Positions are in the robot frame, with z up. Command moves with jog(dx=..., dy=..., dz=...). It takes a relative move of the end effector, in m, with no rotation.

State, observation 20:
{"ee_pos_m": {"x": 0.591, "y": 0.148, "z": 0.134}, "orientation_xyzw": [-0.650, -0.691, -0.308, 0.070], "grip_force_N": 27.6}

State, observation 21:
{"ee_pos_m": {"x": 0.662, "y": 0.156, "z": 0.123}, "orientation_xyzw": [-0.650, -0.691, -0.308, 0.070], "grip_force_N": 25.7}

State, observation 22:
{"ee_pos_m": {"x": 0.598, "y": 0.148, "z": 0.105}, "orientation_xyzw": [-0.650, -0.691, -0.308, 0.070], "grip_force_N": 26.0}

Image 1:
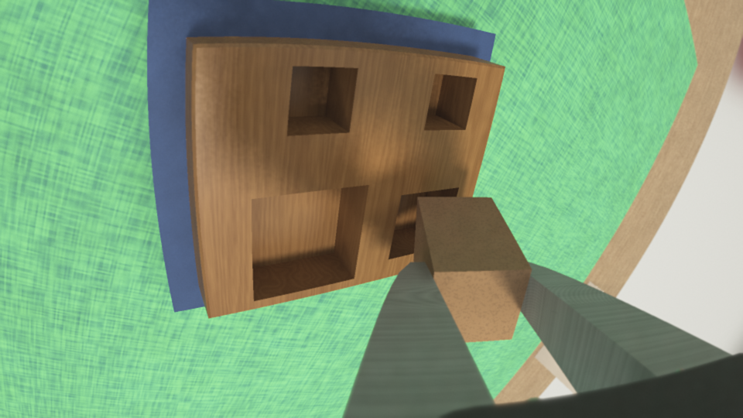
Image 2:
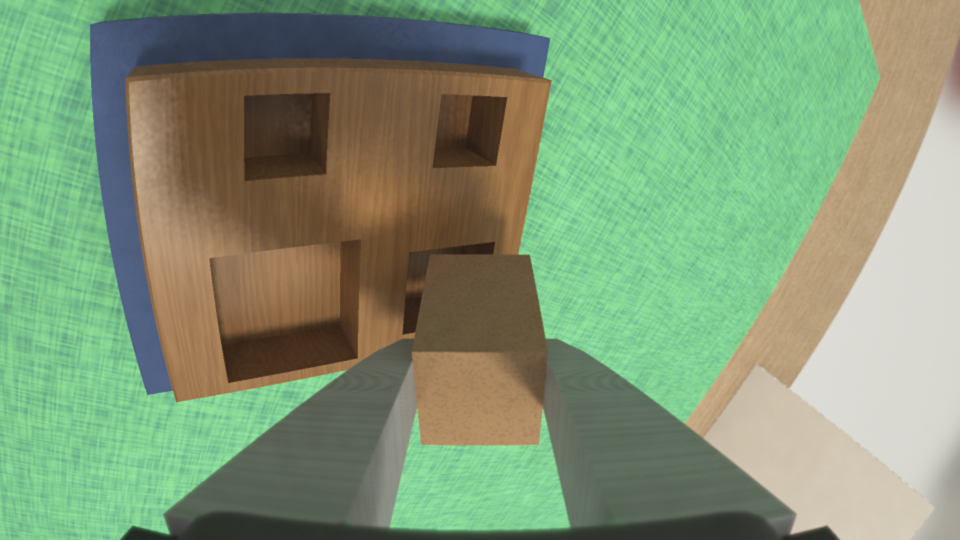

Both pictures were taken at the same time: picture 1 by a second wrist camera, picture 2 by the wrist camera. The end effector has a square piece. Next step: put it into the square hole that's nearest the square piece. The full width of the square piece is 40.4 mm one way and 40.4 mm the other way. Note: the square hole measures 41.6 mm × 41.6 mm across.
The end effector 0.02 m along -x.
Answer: jog(dx=-0.020, dy=0.000, dz=0.000)
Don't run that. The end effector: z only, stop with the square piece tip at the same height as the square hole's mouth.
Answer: jog(dx=0.000, dy=0.000, dz=-0.016)
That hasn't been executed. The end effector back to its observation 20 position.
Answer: jog(dx=-0.007, dy=0.000, dz=0.029)
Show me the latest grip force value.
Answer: 26.0 N
